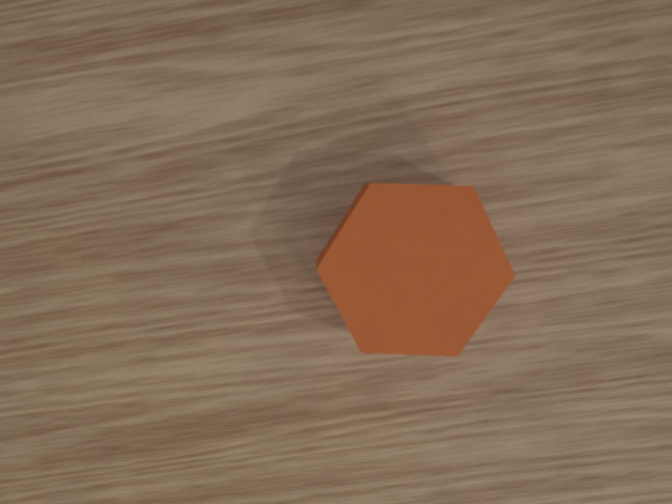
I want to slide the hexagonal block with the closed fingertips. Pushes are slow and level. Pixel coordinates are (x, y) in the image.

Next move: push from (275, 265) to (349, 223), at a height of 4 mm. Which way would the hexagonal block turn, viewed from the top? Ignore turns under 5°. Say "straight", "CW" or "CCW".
CW
